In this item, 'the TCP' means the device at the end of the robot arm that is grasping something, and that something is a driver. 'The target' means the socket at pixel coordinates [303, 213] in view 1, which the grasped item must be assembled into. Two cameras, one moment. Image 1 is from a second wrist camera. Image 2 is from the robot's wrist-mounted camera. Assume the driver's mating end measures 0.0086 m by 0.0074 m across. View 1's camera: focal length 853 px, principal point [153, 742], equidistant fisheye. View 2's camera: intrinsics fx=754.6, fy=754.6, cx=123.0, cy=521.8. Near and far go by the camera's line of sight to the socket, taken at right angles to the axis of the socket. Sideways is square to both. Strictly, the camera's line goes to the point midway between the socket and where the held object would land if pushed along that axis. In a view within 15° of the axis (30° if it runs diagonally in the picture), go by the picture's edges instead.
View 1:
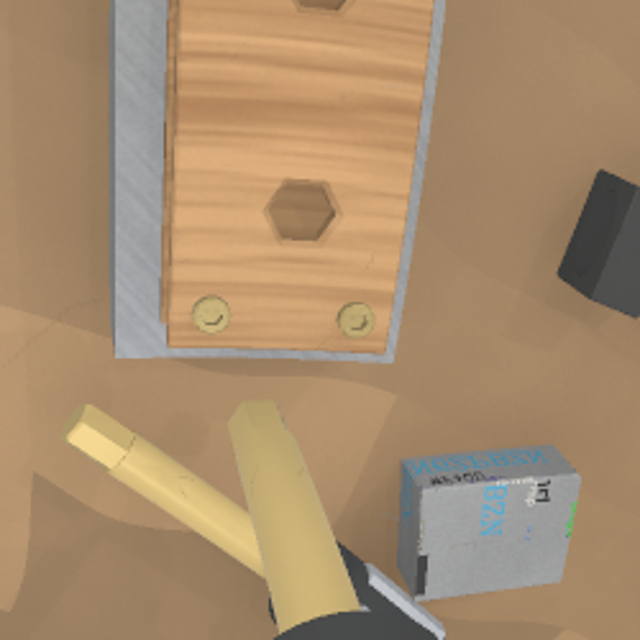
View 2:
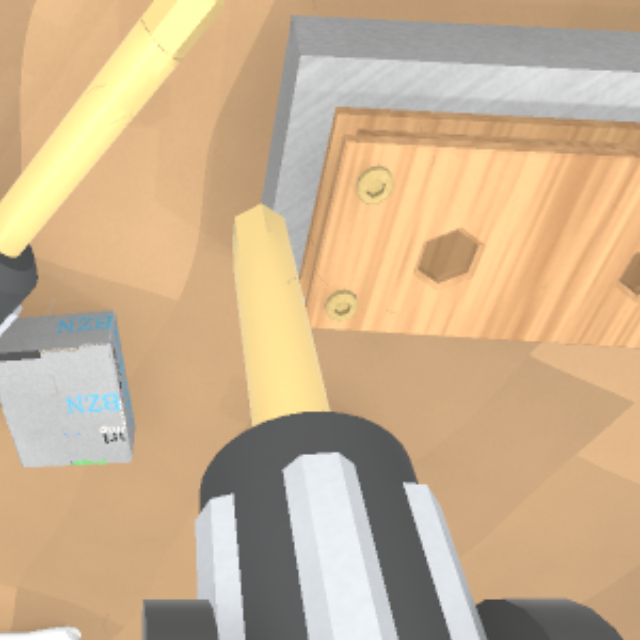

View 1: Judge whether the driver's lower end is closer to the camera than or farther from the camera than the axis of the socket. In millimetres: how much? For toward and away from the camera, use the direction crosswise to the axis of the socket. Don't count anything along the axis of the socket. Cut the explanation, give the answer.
Farther, 23.2 mm
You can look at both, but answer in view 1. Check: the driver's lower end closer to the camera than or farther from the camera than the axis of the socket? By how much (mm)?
Farther, 23.2 mm
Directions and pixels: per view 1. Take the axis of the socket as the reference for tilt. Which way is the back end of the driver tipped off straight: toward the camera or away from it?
The back end is tipped toward the camera.
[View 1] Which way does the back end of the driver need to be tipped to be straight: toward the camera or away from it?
The back end needs to be tipped away from the camera.
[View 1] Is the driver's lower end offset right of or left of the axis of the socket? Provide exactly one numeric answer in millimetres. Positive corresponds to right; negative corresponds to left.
-20.9
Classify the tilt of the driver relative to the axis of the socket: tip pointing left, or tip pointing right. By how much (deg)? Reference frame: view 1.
Right, 1.1 degrees
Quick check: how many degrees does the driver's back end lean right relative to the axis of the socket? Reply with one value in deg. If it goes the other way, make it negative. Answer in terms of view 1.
-1.1
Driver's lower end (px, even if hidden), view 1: [256, 422]
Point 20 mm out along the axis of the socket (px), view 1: [346, 255]
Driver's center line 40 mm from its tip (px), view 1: [308, 583]
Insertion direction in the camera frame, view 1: [-0.09, -0.75, 0.66]
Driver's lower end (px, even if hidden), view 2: [257, 229]
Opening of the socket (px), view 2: [448, 260]
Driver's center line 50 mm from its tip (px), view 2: [294, 440]
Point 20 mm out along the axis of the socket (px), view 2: [477, 334]
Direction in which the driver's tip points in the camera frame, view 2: [0.04, -0.72, 0.69]
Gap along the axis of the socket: 1.8 mm
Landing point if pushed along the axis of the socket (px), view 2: [257, 224]
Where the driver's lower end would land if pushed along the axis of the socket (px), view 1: [254, 416]
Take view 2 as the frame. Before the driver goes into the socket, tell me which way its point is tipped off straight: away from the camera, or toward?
Away
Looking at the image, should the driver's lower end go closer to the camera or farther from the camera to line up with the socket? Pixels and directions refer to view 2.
Farther
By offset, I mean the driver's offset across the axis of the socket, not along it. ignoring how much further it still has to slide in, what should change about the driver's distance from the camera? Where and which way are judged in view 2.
make it farther
